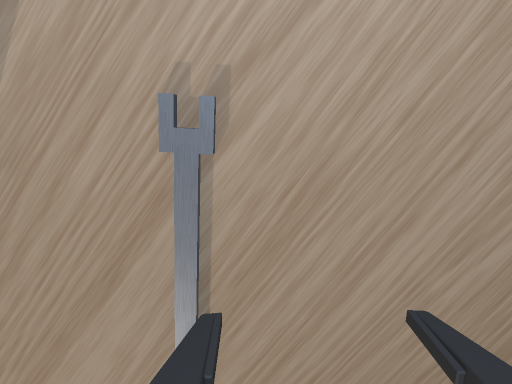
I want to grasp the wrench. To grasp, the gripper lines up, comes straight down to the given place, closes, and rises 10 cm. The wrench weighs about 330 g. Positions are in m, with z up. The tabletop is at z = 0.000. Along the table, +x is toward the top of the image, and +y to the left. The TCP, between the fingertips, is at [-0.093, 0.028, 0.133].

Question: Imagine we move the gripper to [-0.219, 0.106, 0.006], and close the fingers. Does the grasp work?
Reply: No

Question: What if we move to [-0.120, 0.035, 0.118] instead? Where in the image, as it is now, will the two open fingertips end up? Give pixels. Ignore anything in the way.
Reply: [211, 350] and [365, 348]

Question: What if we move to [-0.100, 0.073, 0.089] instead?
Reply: [141, 275] and [273, 274]

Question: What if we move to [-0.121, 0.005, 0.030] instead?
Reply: [269, 259] and [361, 258]
